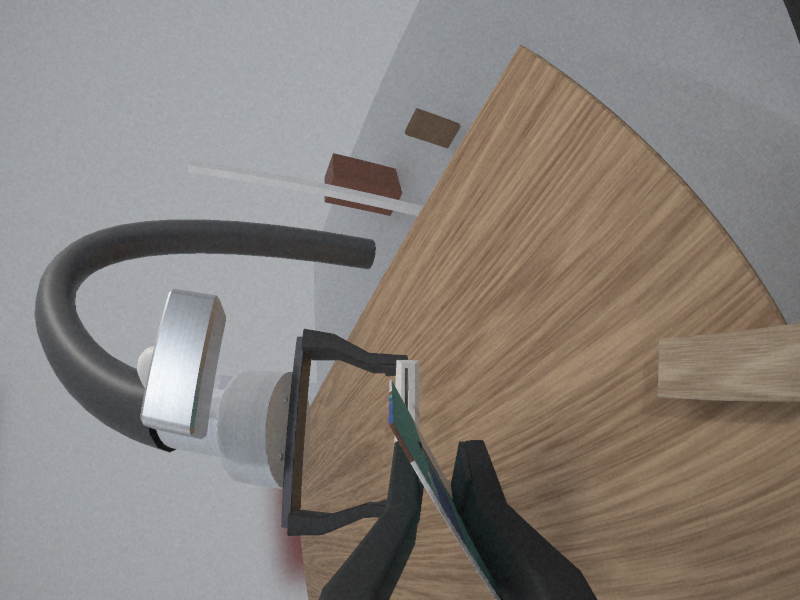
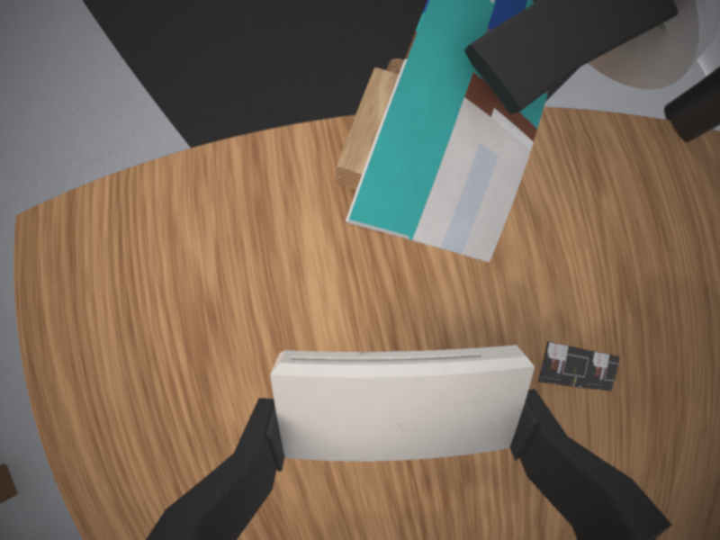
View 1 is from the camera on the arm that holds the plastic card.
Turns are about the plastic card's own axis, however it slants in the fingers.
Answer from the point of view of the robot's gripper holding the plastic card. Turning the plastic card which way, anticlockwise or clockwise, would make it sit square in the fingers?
Clockwise

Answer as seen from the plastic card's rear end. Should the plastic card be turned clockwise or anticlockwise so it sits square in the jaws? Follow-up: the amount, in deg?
Clockwise, 29°

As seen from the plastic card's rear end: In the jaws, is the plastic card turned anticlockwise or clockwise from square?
Anticlockwise
